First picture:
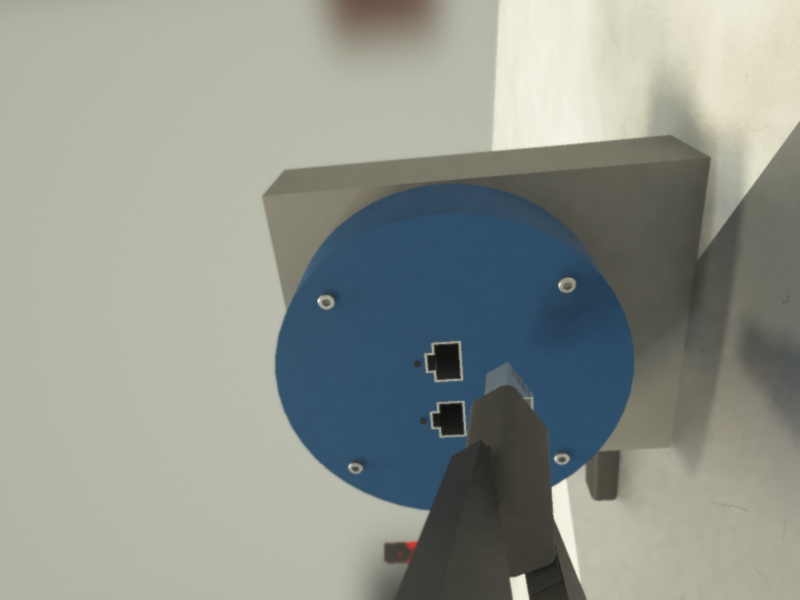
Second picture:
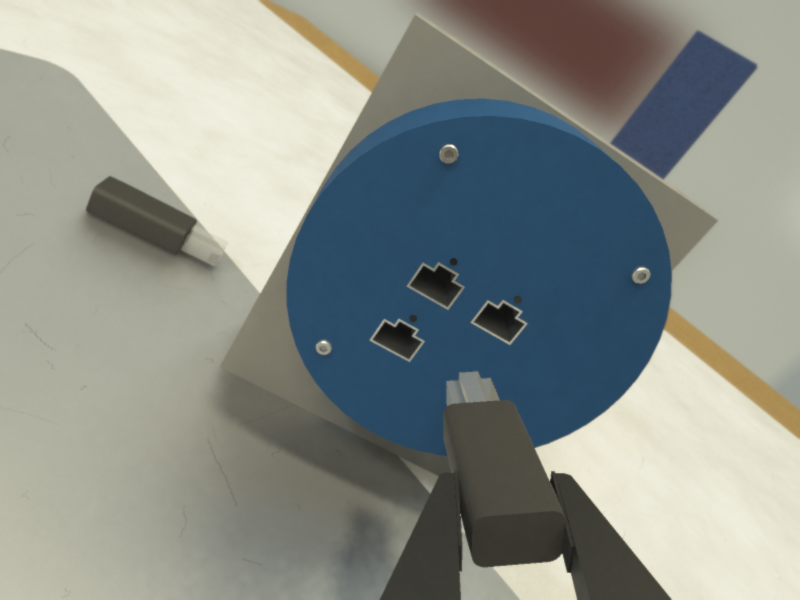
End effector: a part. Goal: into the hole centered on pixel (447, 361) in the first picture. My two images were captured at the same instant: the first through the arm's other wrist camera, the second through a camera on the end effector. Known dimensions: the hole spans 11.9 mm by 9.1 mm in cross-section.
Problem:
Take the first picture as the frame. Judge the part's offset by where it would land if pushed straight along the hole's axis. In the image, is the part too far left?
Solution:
No

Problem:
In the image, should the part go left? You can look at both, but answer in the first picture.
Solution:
Yes

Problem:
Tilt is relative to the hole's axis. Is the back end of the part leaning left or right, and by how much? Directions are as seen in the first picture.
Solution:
Left, 7°

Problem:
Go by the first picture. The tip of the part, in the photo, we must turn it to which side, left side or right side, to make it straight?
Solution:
left

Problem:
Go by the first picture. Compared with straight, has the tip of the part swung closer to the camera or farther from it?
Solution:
farther

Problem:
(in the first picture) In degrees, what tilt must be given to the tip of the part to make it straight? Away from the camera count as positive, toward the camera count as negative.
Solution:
-3°

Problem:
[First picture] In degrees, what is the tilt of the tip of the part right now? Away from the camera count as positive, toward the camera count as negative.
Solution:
+3°

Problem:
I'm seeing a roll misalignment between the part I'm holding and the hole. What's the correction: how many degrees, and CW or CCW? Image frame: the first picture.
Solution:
33° CW

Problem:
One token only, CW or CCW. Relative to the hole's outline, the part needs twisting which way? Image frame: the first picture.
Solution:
CW

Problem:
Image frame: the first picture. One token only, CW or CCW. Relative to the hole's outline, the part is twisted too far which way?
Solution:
CCW
